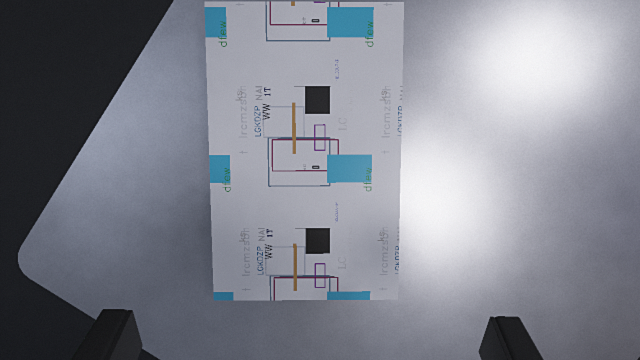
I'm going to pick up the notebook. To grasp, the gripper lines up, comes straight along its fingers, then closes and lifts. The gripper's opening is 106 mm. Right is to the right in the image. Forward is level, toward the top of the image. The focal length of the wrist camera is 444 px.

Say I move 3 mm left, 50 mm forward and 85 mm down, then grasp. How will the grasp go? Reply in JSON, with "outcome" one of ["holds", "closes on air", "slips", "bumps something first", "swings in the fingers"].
{"outcome": "holds"}

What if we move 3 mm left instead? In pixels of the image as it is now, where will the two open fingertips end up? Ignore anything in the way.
(128, 327) and (473, 334)

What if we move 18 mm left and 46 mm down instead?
(138, 276) and (397, 281)

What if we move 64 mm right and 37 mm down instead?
(341, 284) and (611, 289)

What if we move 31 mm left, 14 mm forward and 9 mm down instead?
(51, 274) and (379, 281)
